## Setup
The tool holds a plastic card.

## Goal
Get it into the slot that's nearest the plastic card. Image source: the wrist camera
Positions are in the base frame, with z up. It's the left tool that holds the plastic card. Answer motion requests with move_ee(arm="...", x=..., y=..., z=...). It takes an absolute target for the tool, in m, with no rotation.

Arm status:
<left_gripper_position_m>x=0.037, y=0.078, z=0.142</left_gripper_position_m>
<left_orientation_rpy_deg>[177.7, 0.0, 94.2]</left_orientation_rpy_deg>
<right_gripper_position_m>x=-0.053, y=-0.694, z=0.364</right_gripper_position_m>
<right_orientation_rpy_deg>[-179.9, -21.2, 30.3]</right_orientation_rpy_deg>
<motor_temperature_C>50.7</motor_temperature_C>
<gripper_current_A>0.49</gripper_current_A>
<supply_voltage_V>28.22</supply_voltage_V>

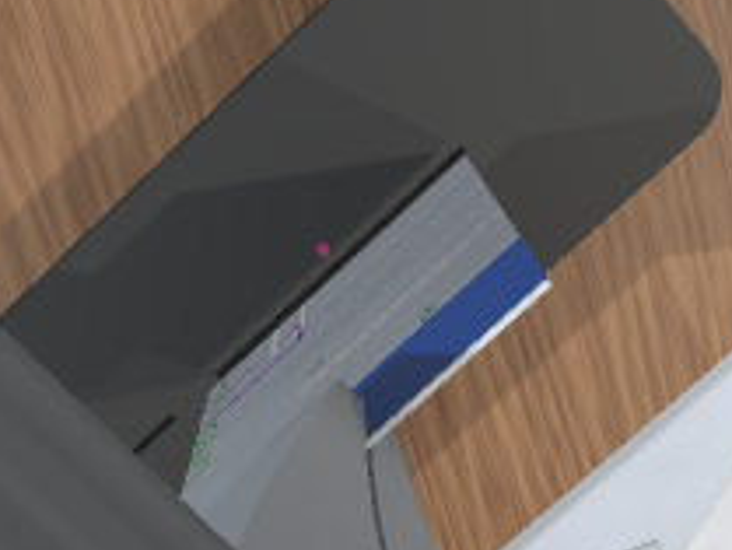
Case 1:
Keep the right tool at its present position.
move_ee(arm="right", x=-0.053, y=-0.694, z=0.364)
